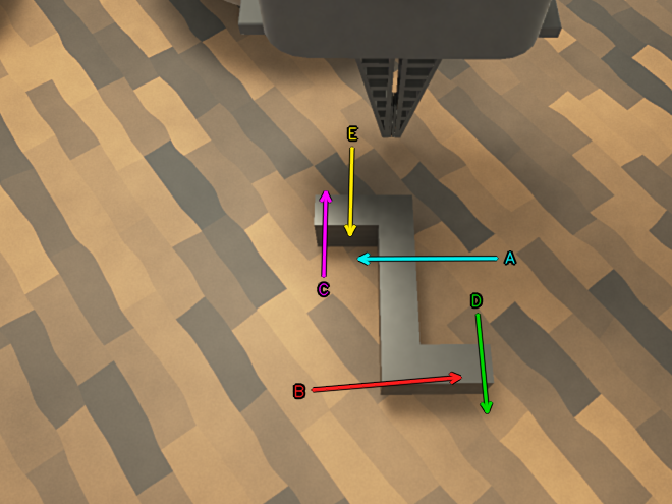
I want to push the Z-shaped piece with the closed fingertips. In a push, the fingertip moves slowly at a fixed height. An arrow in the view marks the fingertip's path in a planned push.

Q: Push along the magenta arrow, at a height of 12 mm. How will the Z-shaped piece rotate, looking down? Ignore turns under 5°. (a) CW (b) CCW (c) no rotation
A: a
